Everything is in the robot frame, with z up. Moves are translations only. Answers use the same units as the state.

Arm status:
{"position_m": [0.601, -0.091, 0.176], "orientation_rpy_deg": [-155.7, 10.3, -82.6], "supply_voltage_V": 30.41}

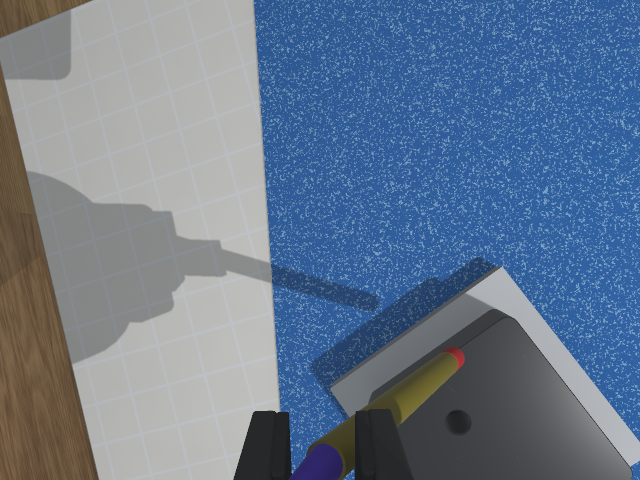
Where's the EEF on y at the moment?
-0.091
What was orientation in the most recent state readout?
[-155.7, 10.3, -82.6]
